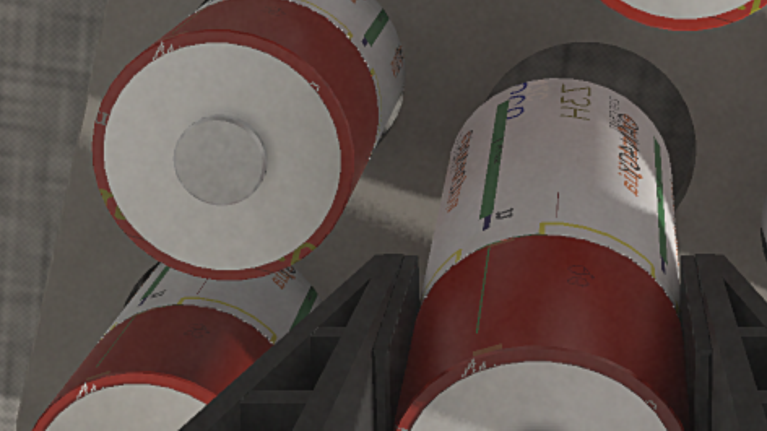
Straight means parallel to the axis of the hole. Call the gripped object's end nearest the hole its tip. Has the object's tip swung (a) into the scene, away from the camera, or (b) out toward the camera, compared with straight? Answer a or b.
b

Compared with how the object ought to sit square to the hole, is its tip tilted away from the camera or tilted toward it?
Toward it

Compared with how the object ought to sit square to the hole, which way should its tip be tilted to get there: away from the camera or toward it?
Away from the camera

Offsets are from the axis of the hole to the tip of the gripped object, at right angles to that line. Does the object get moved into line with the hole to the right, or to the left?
right

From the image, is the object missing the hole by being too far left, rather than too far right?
Yes

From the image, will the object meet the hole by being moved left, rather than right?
No
